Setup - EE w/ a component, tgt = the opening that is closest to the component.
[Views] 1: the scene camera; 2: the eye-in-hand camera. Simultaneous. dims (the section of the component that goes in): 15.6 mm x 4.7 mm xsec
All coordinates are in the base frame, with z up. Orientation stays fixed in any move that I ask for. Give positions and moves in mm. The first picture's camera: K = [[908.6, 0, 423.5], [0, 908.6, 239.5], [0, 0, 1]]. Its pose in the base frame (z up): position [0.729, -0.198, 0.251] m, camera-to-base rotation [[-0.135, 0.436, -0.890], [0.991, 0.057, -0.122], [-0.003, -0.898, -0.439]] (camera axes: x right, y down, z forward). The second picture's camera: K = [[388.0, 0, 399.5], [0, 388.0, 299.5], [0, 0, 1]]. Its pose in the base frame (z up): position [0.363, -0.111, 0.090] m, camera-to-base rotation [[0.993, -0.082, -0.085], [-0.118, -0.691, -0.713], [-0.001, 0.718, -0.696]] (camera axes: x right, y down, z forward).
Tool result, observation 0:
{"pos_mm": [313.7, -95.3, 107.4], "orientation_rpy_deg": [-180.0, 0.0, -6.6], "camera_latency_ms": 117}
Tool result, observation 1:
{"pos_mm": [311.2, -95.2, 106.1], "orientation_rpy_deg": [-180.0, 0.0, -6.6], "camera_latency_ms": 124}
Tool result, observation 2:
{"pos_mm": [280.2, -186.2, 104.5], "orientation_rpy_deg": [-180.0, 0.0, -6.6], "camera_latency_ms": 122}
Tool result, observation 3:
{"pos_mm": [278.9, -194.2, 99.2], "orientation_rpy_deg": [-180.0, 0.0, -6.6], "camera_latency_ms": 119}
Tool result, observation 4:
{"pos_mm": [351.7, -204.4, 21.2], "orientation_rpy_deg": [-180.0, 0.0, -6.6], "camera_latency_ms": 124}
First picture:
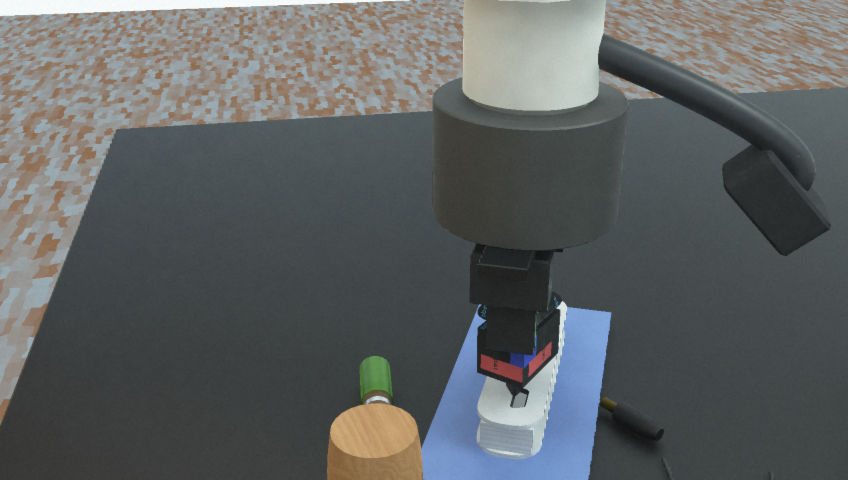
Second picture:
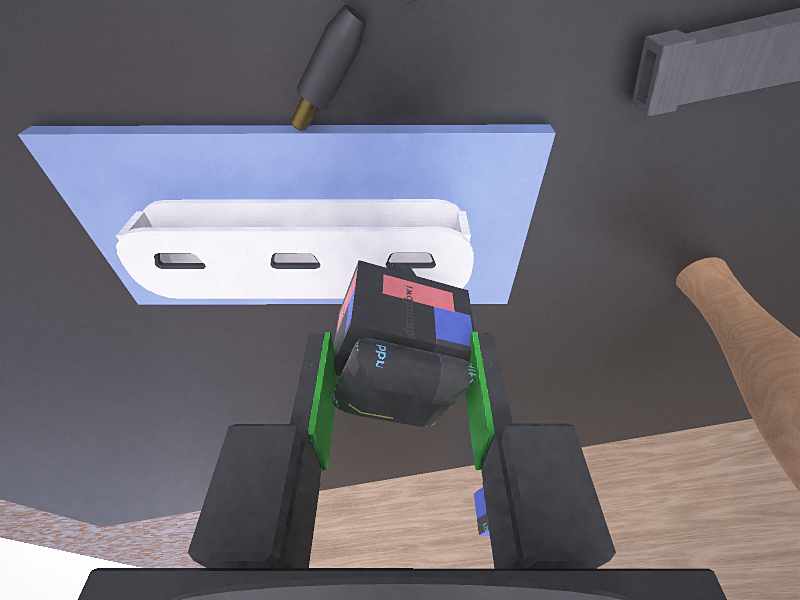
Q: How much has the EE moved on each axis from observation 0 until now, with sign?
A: [38.0, -109.1, -86.2]
